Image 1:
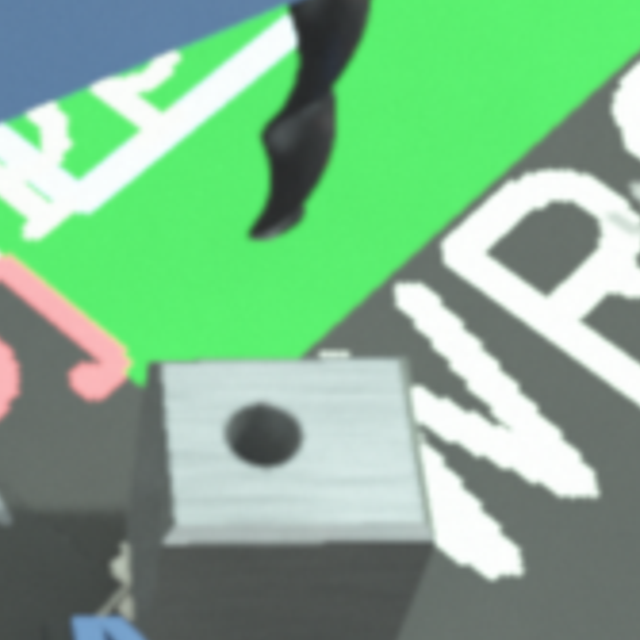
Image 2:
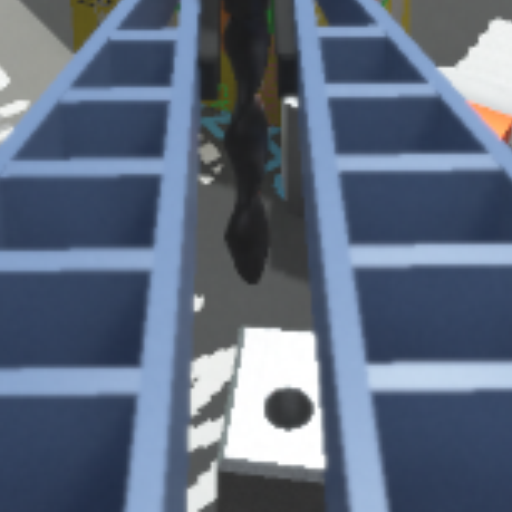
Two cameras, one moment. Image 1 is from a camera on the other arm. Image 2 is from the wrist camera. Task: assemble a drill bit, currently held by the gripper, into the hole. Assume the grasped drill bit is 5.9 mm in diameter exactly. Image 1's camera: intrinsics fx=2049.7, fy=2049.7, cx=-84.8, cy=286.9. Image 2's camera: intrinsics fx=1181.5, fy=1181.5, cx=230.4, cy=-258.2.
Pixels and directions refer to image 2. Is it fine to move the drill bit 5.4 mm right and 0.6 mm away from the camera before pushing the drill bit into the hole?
Yes. It's already straight, so go ahead.
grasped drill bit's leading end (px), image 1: (276, 222)
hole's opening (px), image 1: (263, 433)
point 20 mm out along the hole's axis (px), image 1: (291, 308)
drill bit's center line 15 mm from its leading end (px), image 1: (305, 106)
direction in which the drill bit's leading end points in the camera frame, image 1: [0.00, 0.56, 0.83]
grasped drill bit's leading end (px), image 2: (246, 269)
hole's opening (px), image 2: (288, 407)
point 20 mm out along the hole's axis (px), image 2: (287, 294)
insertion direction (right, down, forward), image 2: [0.02, 0.94, 0.33]
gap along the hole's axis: 24.8 mm
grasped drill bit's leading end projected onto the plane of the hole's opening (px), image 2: (249, 411)
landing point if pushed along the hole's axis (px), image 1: (243, 383)
